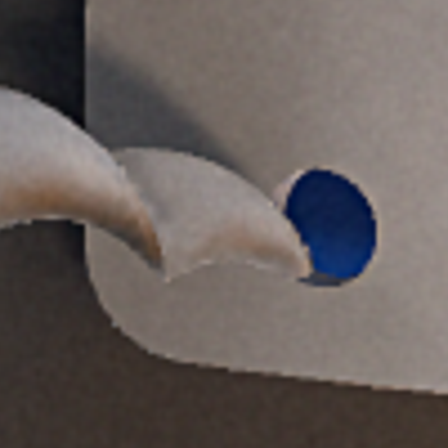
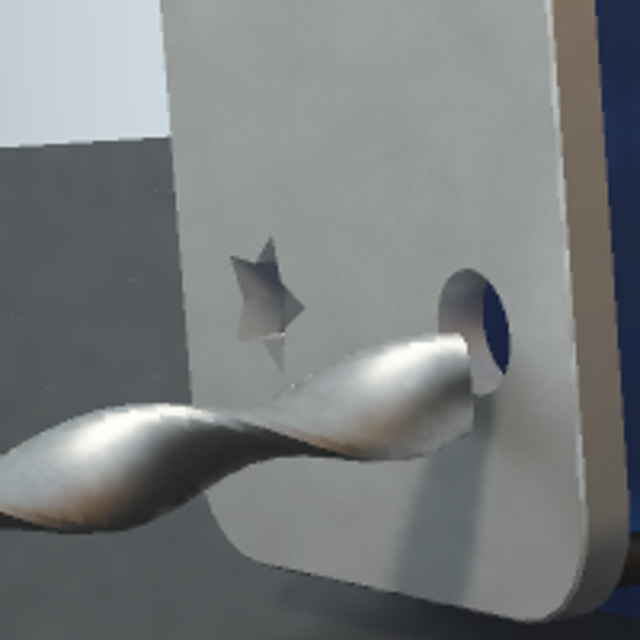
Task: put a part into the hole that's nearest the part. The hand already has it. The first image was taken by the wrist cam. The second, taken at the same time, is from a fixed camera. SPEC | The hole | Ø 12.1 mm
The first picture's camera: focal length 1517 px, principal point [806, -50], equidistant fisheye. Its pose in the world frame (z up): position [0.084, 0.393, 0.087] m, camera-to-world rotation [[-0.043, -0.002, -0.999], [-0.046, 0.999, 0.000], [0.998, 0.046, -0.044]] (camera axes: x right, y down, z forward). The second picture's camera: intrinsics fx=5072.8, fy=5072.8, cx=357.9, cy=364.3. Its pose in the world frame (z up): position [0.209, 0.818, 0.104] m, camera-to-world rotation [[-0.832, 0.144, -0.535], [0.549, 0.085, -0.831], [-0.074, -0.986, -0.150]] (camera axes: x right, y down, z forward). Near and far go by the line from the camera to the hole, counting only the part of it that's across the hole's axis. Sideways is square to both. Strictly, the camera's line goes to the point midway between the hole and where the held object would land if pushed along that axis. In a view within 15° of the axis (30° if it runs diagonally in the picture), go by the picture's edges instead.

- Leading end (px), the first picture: [269, 242]
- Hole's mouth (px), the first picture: [320, 228]
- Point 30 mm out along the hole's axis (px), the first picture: [193, 291]
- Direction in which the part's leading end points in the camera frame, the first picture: [0.14, 0.29, 0.94]
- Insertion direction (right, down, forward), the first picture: [0.04, 0.00, 1.00]
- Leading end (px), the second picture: [463, 384]
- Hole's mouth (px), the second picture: [473, 331]
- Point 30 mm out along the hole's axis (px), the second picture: [205, 377]
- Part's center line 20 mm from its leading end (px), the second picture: [263, 433]
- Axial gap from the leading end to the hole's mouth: 2.5 mm
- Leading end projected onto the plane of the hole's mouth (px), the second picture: [485, 380]
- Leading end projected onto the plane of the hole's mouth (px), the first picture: [278, 237]
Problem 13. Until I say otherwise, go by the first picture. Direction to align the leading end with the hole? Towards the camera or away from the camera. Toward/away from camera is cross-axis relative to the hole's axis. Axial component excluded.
Towards
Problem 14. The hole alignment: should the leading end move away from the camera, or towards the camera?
Towards
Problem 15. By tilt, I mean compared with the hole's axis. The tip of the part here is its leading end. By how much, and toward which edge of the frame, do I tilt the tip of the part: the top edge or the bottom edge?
18° toward the top edge
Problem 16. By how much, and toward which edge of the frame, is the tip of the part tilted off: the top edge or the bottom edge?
18° toward the bottom edge
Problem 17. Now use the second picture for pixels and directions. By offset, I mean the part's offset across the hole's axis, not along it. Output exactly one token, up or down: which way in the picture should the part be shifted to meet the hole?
up
